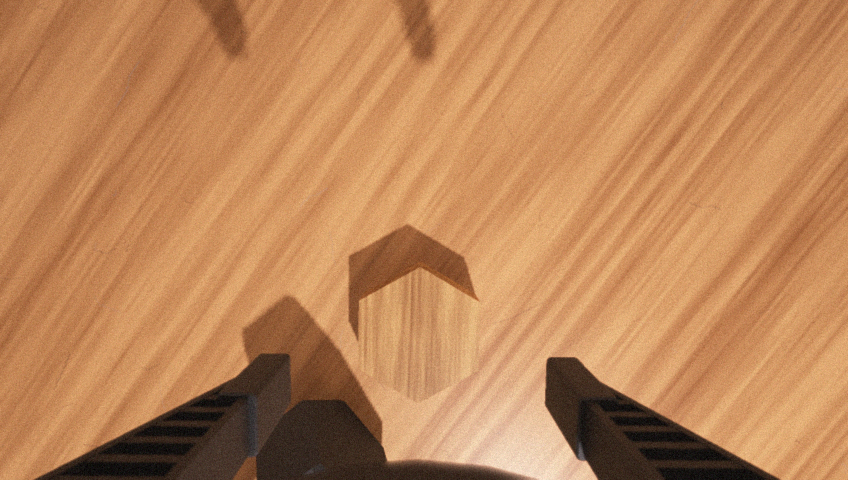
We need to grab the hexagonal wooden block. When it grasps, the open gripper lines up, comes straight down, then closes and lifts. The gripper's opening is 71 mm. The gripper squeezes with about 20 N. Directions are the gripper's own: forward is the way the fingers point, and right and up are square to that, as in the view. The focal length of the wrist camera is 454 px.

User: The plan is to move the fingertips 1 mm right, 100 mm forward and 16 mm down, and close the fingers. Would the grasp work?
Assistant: Yes

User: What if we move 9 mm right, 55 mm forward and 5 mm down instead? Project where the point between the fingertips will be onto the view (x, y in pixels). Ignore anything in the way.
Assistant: (441, 339)

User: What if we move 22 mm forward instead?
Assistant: (418, 353)

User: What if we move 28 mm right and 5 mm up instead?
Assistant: (518, 365)

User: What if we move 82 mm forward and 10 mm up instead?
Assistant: (419, 288)

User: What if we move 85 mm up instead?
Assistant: (422, 67)
